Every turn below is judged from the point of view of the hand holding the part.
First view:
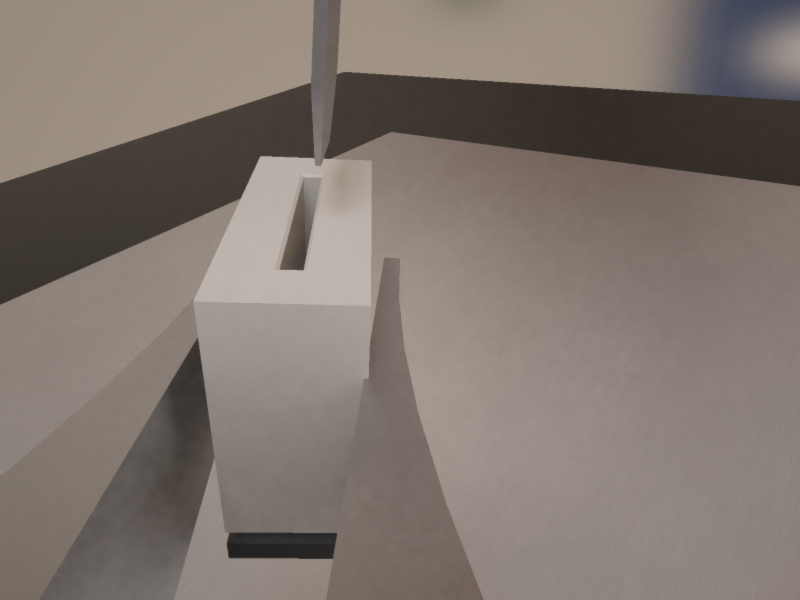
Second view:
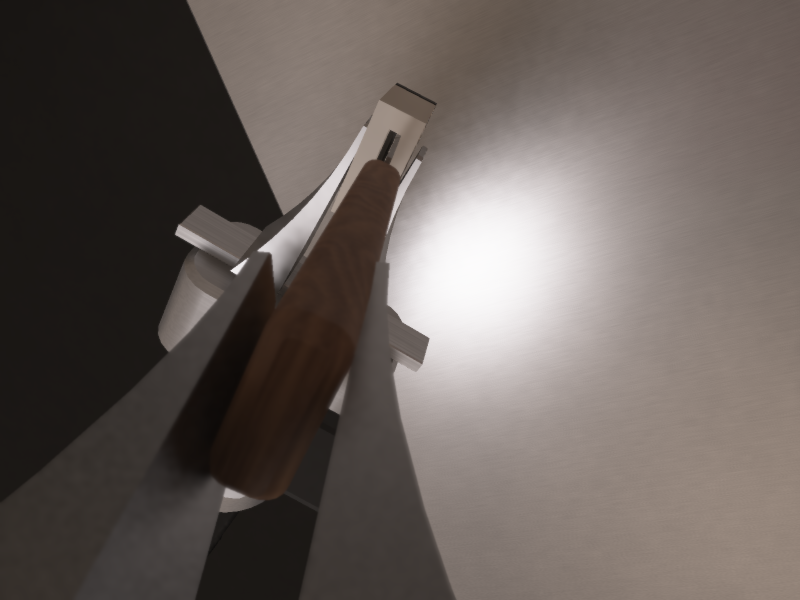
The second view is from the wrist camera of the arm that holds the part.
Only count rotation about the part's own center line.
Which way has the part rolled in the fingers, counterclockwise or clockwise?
clockwise
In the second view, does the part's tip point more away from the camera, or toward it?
away
